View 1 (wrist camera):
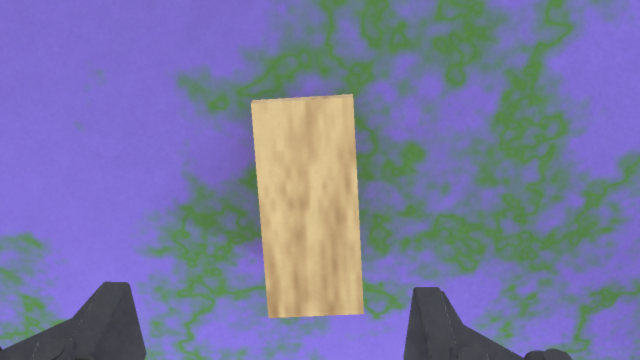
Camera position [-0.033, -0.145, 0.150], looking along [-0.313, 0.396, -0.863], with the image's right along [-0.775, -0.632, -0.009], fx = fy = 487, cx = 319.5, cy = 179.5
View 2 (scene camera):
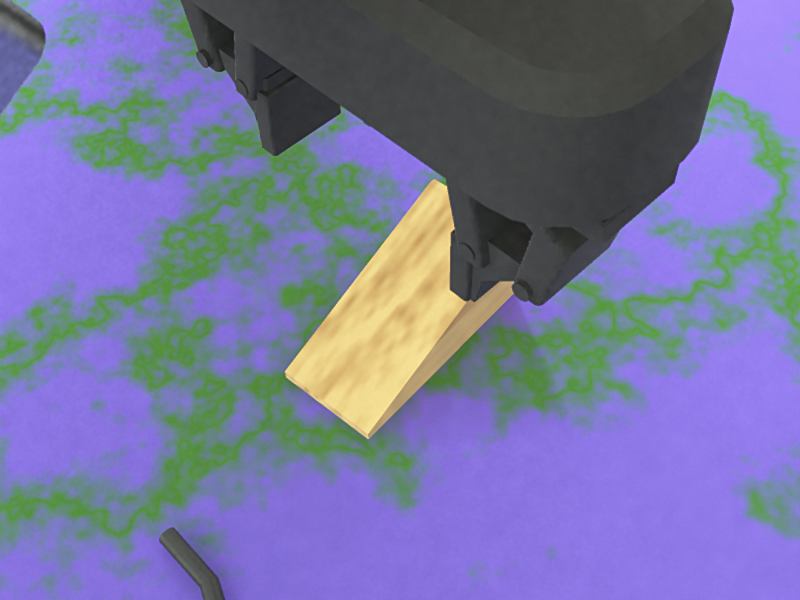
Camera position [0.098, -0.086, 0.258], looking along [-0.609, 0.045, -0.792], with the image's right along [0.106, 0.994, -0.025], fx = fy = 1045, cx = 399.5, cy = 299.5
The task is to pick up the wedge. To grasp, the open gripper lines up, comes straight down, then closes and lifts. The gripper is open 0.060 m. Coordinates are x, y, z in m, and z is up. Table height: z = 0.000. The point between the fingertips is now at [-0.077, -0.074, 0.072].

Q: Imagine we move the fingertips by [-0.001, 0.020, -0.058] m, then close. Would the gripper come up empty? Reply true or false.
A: true

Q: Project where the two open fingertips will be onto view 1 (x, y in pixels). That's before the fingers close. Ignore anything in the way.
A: [168, 226] and [342, 228]

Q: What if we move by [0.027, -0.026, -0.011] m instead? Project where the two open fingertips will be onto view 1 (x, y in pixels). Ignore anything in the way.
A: [103, 148] and [397, 153]

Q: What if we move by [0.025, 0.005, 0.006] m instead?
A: [7, 300] and [306, 305]

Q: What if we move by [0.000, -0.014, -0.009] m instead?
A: [182, 254] and [445, 258]
